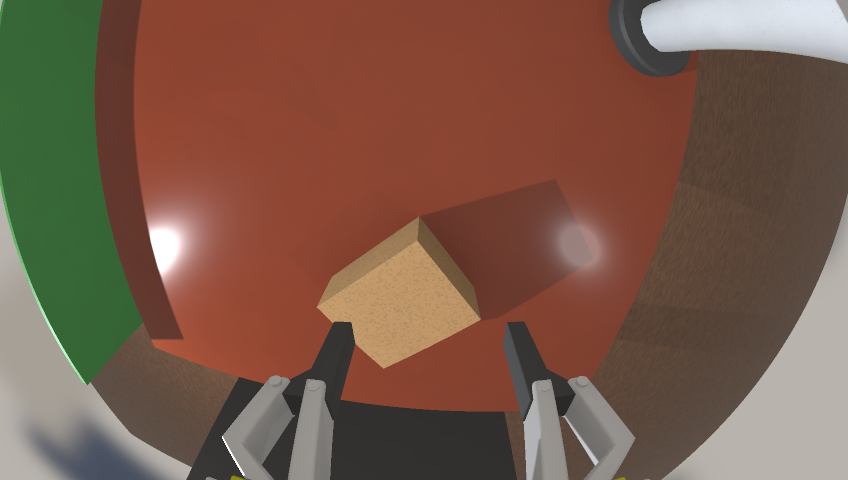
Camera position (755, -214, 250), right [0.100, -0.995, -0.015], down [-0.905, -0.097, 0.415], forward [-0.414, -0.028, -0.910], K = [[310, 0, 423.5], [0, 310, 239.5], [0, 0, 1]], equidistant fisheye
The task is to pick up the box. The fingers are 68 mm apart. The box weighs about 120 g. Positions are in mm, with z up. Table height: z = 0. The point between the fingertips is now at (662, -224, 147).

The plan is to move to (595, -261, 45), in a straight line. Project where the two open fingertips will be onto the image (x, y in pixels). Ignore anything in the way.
(424, 316) and (504, 315)

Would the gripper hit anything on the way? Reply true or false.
true

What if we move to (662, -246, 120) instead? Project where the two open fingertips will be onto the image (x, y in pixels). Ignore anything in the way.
(405, 303) and (532, 301)

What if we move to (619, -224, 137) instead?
(360, 376) and (482, 377)

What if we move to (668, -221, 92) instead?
(368, 262) and (484, 262)

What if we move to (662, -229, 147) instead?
(365, 335) and (515, 334)
